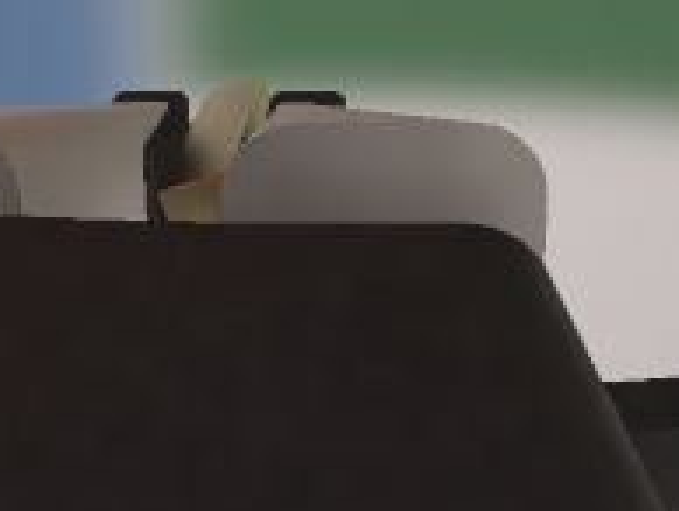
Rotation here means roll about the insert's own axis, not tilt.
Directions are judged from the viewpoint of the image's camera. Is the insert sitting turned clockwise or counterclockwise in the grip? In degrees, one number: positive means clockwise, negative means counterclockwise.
-18

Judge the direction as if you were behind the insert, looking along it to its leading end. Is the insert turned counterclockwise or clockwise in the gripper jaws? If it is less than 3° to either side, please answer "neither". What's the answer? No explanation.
counterclockwise

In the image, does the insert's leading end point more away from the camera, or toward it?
away
